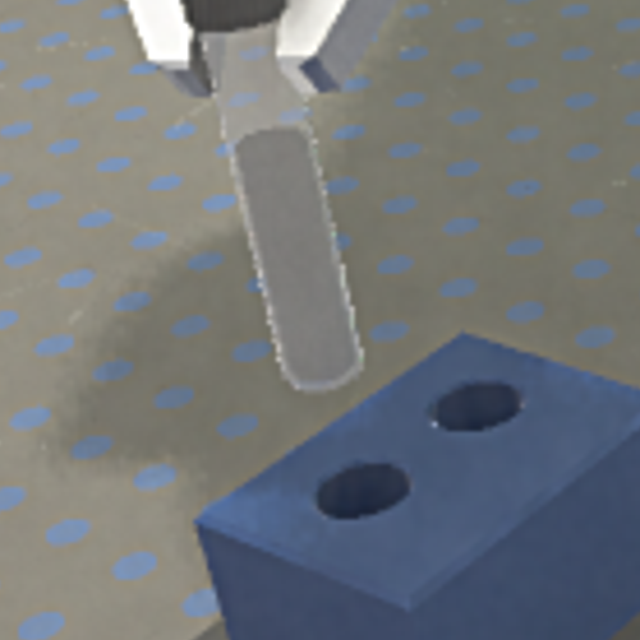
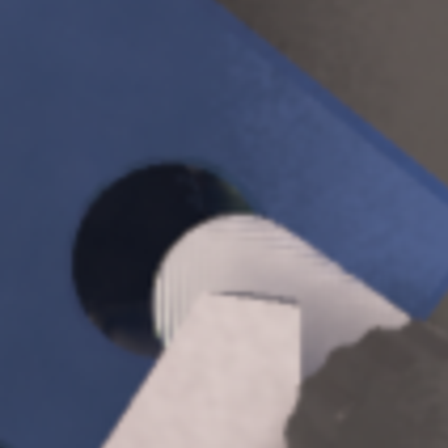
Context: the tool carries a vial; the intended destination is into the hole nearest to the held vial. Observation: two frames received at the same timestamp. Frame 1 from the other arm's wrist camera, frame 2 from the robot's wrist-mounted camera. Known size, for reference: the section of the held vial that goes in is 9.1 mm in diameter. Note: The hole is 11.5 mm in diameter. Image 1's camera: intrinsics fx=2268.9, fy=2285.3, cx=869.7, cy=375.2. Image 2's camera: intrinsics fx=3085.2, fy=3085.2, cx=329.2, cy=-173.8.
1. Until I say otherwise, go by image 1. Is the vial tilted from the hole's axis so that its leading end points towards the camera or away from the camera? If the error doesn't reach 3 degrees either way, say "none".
none
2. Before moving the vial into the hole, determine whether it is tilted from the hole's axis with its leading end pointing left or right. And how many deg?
Left, 1 degree
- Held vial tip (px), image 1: (324, 372)
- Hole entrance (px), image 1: (362, 487)
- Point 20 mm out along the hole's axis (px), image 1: (326, 343)
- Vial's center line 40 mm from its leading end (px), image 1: (249, 49)
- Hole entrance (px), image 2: (170, 262)
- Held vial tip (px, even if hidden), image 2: (235, 298)
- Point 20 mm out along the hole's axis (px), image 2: (228, 310)
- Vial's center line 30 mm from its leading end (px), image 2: (344, 399)
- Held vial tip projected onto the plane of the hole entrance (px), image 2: (187, 260)
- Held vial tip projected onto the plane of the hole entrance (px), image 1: (353, 489)
